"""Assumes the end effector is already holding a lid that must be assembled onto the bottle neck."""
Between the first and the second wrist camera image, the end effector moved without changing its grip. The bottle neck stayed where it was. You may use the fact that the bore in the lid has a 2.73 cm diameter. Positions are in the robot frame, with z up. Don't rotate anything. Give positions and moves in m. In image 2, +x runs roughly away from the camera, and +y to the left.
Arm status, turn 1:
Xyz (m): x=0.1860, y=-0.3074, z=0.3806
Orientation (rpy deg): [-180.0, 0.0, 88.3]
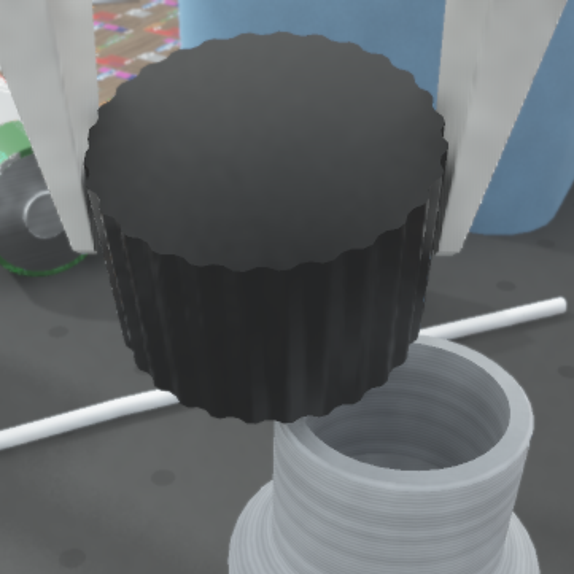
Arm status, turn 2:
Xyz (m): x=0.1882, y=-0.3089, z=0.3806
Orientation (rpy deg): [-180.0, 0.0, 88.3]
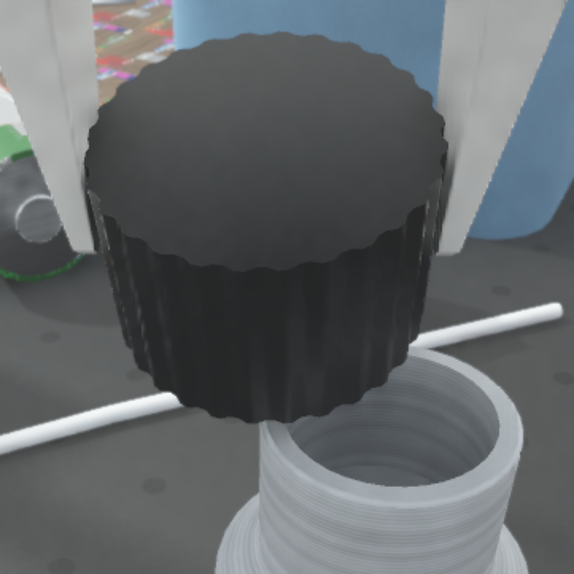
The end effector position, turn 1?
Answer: x=0.1860, y=-0.3074, z=0.3806
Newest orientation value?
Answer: [-180.0, 0.0, 88.3]
